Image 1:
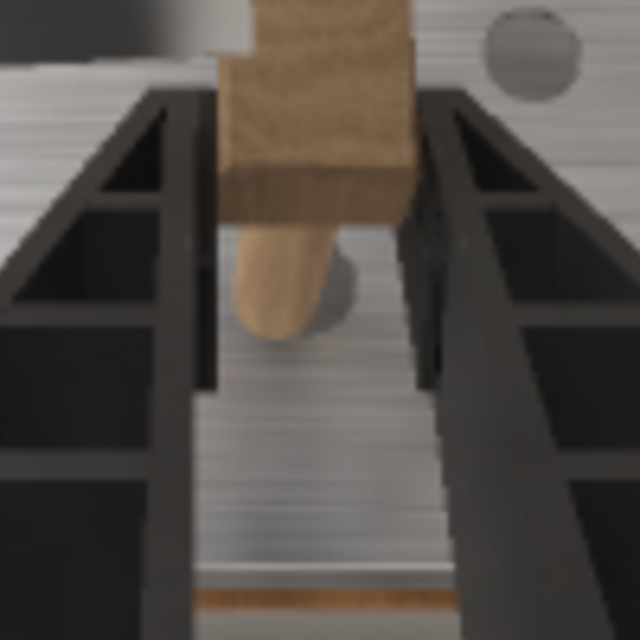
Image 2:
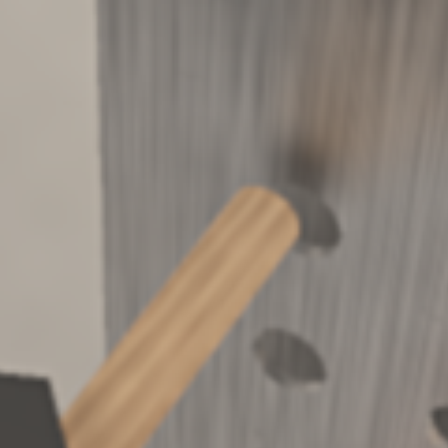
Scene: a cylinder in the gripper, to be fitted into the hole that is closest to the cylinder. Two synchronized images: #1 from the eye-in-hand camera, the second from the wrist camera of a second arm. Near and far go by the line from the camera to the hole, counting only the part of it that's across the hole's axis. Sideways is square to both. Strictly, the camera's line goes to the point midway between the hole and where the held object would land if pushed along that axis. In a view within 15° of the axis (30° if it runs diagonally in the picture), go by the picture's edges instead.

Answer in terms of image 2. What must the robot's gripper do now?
Shift the cylinder 0.3 cm right and 0.2 cm away from the camera. Then slide it straight in.
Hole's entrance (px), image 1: (305, 283)
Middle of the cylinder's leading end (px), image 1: (274, 296)
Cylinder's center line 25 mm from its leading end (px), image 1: (291, 214)
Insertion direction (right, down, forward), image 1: [0.00, 0.38, 0.92]
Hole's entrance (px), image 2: (300, 221)
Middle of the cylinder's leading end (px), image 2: (265, 216)
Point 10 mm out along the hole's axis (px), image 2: (250, 283)
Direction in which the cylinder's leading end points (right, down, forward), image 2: [0.47, -0.67, 0.57]
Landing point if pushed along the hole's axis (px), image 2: (284, 193)
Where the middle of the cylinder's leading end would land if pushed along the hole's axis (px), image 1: (273, 305)
